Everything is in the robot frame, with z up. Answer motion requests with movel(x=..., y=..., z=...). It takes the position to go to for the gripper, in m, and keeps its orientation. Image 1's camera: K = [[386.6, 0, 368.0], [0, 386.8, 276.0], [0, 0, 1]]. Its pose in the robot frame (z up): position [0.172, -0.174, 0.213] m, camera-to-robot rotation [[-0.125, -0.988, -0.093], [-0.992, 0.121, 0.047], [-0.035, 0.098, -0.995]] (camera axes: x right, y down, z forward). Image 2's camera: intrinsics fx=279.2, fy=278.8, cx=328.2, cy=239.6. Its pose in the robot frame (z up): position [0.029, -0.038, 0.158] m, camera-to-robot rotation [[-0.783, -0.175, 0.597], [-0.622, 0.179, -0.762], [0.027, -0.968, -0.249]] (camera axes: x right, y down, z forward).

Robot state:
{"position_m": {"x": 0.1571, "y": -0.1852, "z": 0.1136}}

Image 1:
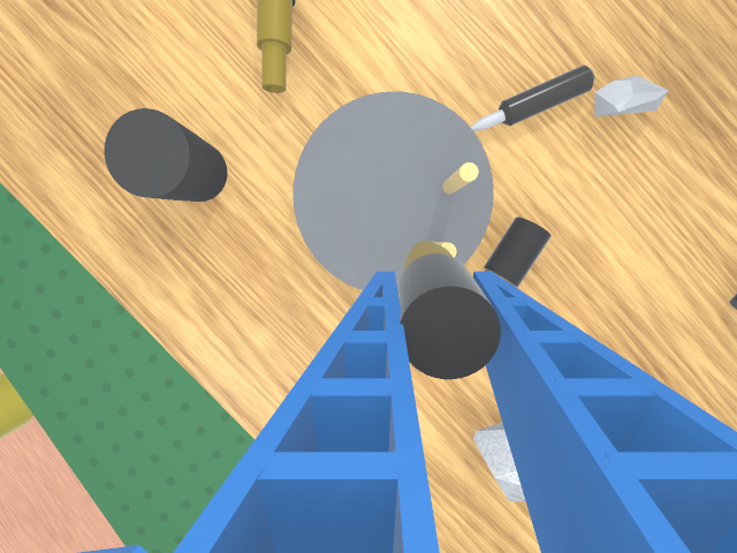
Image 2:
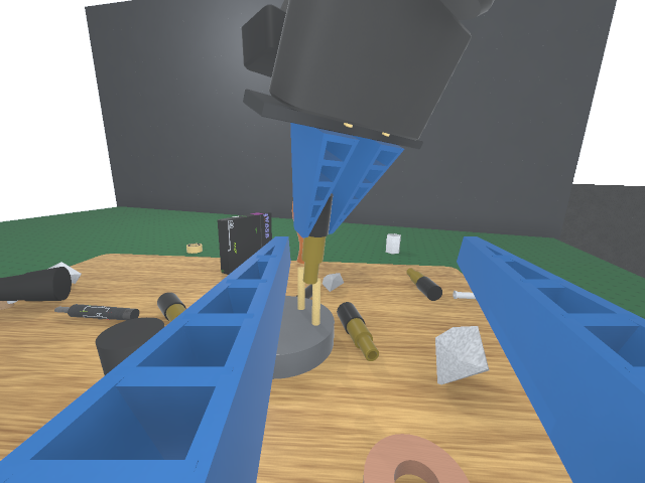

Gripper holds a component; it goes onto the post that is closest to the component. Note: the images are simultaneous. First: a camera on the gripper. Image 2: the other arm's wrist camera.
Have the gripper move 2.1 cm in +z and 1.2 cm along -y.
movel(x=0.1571, y=-0.1972, z=0.1346)
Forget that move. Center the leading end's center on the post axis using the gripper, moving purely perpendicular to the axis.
movel(x=0.1575, y=-0.1934, z=0.1136)
